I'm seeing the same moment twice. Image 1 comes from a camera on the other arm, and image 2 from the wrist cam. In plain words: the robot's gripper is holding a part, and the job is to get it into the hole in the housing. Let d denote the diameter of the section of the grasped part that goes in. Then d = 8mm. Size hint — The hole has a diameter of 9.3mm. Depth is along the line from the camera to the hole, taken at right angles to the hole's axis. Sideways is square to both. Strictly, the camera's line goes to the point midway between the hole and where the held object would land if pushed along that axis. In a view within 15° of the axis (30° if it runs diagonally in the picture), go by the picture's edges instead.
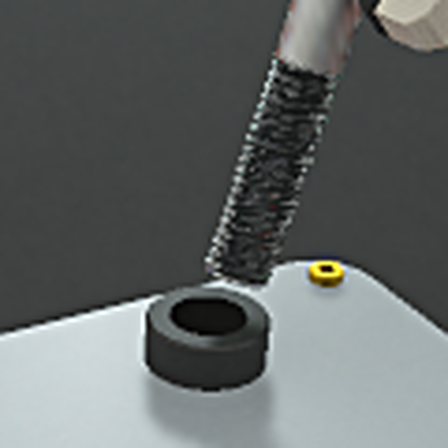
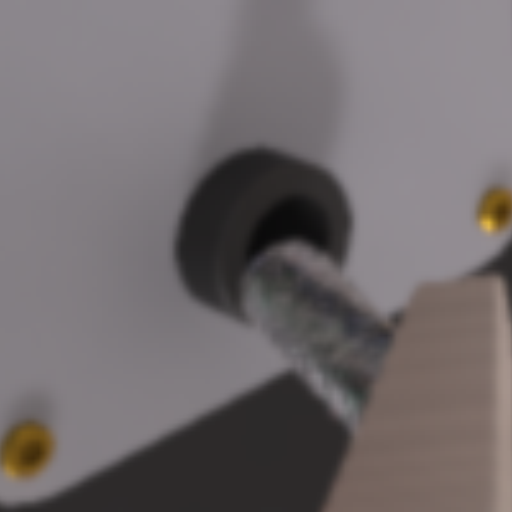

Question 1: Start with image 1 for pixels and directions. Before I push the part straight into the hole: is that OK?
Not yet. Tilt the part's back end 13 deg left and 11 deg towards the camera, pivoting on its tip. Move the part 3.0 mm left and 2.6 mm towards the camera. Then slide it straight in.
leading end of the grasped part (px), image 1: (236, 275)
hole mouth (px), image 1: (208, 315)
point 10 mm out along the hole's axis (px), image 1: (213, 241)
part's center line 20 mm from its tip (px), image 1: (290, 115)
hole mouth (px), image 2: (289, 247)
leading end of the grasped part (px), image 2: (285, 284)
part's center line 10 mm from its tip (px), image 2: (333, 336)
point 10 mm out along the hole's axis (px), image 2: (367, 279)
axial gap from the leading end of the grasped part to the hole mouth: 4.2 mm
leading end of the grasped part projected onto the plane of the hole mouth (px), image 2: (253, 270)
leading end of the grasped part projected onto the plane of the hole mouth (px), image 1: (234, 306)

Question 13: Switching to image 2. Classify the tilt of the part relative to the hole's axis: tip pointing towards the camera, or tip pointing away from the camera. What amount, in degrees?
12 deg away

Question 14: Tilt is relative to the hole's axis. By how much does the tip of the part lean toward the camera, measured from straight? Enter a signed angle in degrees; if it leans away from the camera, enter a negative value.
-12°

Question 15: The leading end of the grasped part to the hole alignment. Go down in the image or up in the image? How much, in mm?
3.0 mm up
